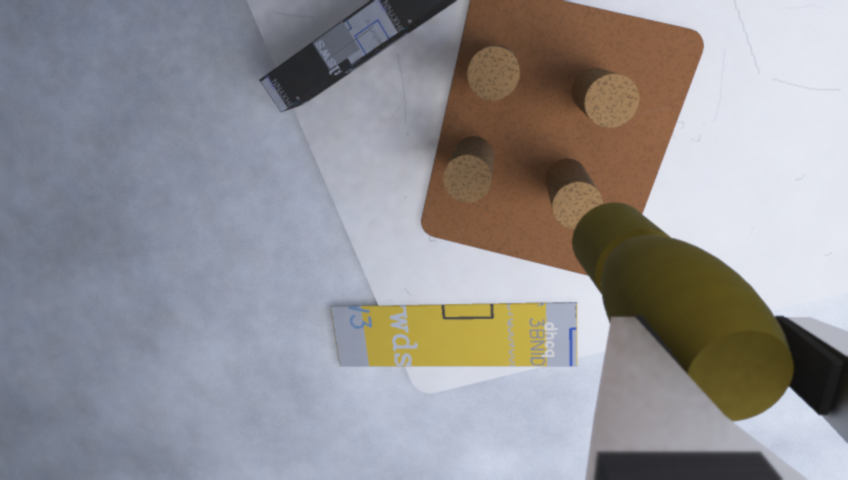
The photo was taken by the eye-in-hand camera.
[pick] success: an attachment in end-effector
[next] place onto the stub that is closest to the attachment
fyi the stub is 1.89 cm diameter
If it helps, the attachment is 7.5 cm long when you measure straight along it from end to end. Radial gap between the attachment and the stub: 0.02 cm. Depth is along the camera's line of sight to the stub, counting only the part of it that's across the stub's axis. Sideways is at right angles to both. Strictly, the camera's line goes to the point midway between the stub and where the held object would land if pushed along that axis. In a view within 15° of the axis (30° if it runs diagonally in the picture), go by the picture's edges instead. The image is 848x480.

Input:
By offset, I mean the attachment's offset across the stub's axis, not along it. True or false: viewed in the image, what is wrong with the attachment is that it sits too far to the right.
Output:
True

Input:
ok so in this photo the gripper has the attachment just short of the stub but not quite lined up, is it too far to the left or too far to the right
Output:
too far to the right

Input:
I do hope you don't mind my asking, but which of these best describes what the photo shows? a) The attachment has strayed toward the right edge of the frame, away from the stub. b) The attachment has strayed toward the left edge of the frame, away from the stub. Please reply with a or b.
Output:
a

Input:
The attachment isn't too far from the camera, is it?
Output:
No, it isn't.

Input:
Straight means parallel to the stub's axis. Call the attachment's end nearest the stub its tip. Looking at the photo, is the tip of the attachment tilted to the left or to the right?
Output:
To the left.

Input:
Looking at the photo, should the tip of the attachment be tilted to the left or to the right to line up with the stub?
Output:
To the right.

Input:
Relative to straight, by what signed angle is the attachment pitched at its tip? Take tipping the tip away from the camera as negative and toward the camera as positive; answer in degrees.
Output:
+3.9°
